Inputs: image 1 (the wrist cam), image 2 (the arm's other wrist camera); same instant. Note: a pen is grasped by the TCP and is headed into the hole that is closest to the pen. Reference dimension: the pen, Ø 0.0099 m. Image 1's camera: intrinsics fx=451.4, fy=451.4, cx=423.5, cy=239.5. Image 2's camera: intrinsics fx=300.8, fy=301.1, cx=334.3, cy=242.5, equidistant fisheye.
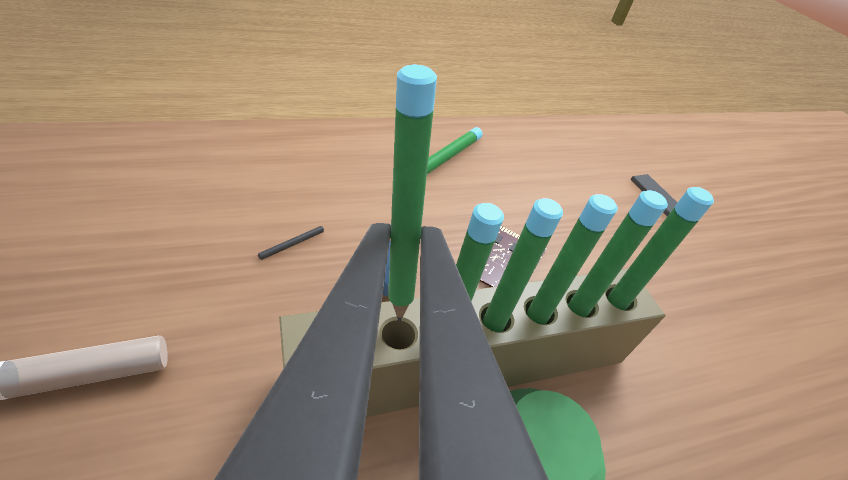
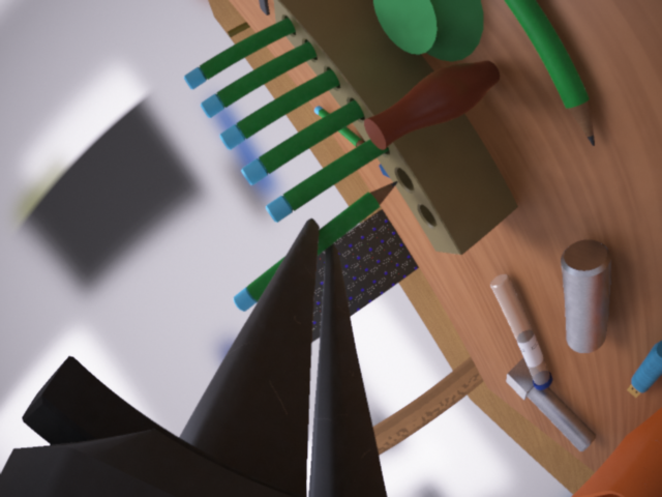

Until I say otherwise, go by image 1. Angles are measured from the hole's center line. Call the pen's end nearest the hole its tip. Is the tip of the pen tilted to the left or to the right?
The tip is tilted to the right.
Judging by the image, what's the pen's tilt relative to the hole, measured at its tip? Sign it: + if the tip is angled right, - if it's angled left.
5°
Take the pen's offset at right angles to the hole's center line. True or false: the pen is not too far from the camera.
False
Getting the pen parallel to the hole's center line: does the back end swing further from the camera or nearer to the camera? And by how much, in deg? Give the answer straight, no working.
Nearer, 1 degree
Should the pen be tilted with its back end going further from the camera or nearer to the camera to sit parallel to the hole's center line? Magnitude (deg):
Nearer, 1 degree
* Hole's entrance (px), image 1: (398, 332)
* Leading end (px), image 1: (399, 320)
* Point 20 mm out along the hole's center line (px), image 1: (405, 303)
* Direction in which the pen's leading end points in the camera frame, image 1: [-0.08, 0.71, 0.70]
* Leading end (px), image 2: (397, 181)
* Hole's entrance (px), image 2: (404, 180)
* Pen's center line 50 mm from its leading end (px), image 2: (319, 241)
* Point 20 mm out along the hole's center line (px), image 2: (372, 201)
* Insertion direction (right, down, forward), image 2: [0.82, -0.56, 0.07]
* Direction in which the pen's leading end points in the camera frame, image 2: [0.79, -0.61, 0.02]
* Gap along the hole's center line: 1.7 mm
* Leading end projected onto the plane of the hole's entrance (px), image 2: (399, 179)
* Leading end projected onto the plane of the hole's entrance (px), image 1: (399, 322)
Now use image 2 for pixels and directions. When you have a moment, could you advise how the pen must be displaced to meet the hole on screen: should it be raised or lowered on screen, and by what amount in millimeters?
Lowered, 1.4 mm
